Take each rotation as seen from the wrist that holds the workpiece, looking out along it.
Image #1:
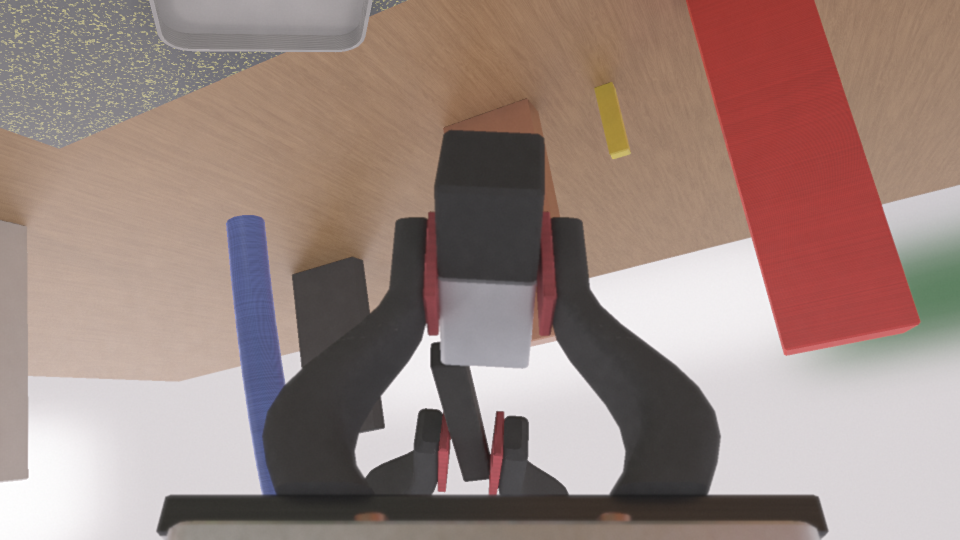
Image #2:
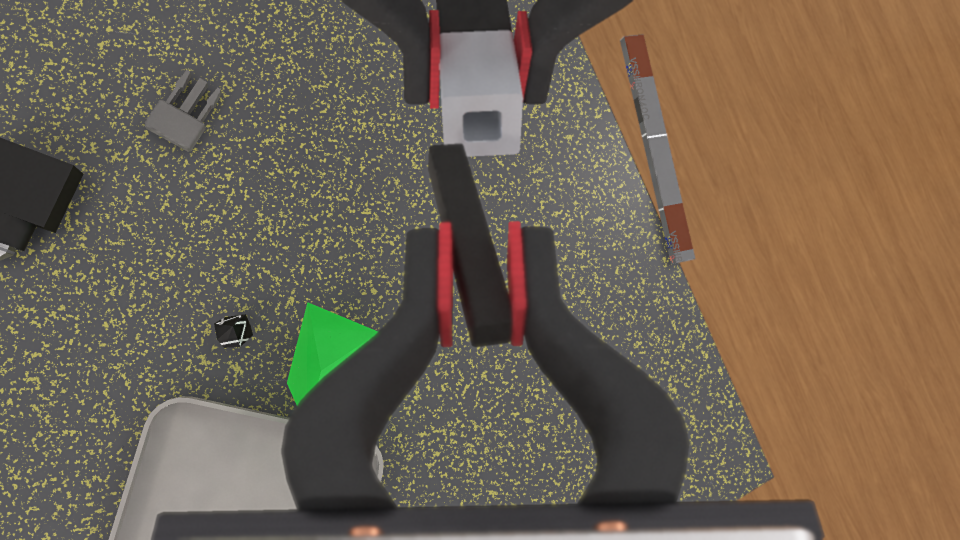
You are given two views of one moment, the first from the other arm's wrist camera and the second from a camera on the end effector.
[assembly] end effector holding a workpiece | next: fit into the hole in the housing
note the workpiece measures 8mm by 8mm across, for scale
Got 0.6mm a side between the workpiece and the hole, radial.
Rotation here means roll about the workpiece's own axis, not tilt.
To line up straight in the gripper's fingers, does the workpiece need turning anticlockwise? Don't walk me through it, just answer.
Yes
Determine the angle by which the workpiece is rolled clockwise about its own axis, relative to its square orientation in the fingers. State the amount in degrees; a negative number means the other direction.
6
